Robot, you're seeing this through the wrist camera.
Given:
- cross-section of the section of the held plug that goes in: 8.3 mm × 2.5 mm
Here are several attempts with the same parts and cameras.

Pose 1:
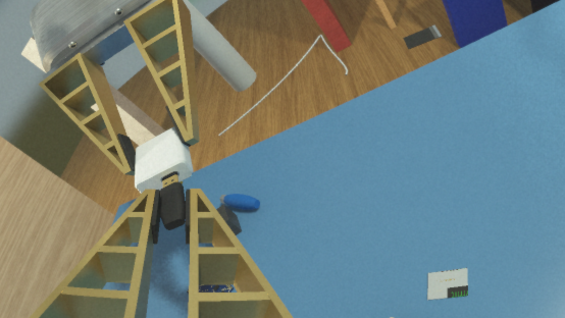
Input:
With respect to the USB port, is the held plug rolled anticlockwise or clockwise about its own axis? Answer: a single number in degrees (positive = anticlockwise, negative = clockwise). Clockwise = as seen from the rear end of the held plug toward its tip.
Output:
0

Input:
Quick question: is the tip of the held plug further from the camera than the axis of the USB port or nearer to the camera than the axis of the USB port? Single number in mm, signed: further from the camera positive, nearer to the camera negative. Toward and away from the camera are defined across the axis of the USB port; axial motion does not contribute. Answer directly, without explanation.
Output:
0

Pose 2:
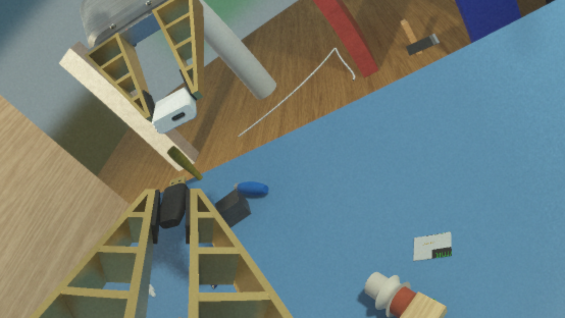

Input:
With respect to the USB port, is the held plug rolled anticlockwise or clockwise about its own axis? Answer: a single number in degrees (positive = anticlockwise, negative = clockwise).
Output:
-2

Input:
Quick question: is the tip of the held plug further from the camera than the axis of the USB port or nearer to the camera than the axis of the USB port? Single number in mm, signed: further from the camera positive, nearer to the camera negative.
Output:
2

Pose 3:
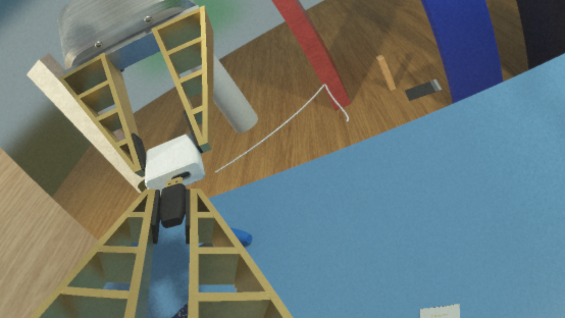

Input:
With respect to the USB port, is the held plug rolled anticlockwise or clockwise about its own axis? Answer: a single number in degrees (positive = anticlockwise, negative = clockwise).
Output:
-1

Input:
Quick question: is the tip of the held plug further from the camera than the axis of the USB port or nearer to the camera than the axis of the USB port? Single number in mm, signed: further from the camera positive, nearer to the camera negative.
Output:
1

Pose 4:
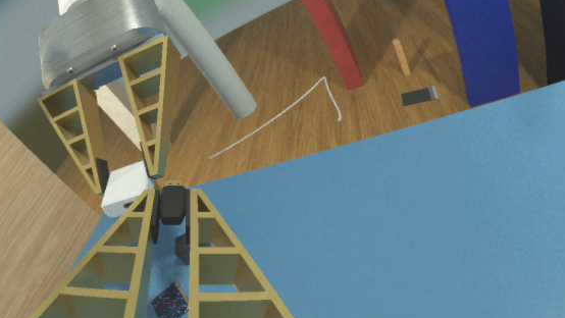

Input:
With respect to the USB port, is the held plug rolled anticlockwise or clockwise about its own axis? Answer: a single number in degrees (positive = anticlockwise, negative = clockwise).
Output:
-21

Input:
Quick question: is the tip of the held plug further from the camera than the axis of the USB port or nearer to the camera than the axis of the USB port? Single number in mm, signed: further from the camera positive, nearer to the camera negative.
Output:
-27

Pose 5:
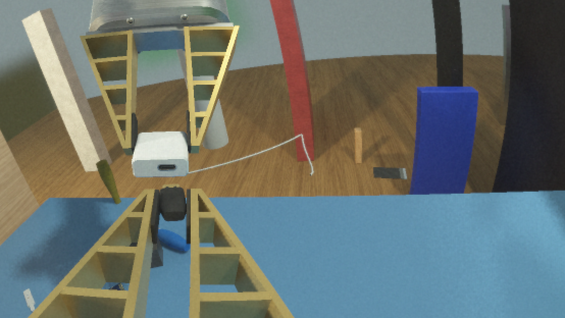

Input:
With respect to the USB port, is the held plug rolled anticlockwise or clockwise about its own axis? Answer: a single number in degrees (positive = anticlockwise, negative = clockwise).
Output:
0

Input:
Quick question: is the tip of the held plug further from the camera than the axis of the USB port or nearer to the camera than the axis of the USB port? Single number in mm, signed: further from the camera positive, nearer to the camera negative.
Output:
3

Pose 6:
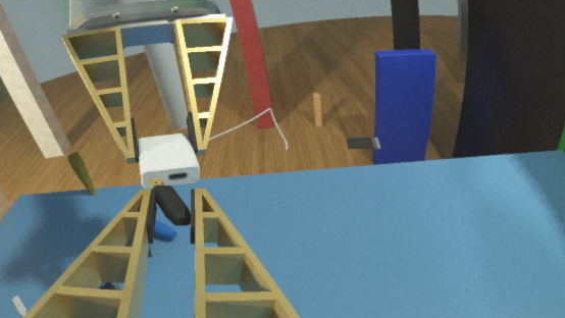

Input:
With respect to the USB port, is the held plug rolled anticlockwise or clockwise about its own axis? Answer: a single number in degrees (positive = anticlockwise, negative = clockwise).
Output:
-28

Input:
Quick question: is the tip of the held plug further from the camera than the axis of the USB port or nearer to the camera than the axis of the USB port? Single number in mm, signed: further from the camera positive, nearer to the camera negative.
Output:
-3

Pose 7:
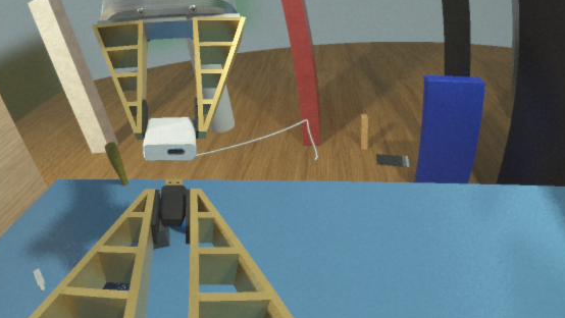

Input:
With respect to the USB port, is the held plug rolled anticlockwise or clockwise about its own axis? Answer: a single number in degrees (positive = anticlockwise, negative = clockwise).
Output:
0

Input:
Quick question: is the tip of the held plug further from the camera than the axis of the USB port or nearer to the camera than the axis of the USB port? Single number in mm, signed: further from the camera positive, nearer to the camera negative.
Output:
0

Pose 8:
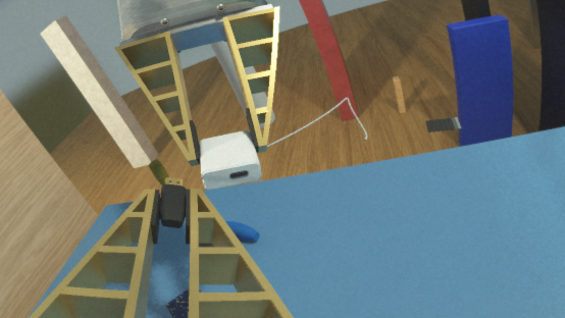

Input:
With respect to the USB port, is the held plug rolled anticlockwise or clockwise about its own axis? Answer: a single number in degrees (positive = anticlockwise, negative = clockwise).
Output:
-24
